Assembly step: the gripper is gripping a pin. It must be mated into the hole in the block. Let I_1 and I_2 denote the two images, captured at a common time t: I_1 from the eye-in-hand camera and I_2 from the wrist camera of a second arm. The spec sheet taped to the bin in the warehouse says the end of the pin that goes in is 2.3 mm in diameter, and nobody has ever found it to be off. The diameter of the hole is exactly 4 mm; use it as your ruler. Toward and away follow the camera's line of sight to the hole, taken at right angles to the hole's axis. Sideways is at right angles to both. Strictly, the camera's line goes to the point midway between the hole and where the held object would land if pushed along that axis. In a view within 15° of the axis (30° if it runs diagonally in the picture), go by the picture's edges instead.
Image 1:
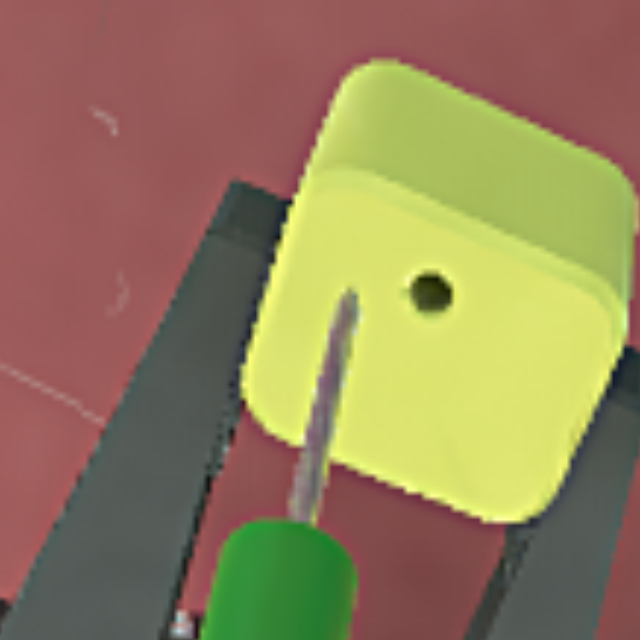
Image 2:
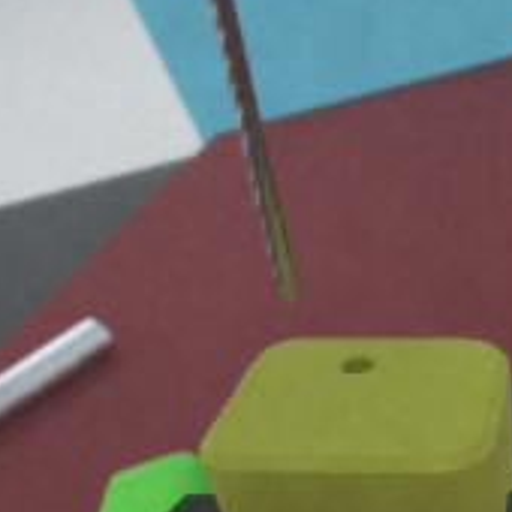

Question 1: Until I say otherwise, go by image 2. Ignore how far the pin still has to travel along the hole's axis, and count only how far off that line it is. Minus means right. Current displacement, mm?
5.8 mm
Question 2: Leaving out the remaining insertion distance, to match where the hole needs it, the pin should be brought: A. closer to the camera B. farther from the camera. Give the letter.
A
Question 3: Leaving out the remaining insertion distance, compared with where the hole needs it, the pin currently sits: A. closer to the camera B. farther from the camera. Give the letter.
B
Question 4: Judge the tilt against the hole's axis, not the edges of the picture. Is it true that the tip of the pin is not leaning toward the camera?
Yes
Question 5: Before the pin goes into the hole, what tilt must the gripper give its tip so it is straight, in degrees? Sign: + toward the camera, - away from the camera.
+7°
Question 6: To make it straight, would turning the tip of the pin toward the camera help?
Yes
